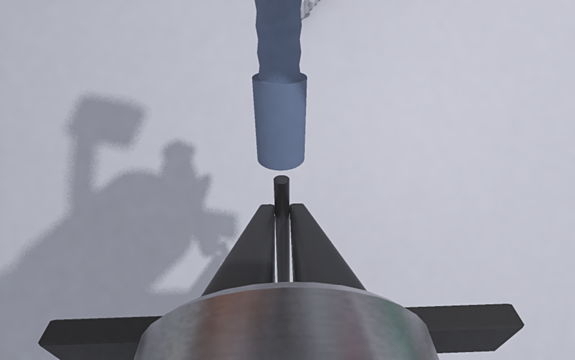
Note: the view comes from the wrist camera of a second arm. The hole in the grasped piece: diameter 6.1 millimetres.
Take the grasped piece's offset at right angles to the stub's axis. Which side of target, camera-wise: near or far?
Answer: Near.

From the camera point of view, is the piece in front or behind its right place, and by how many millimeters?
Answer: In front, 14.7 mm
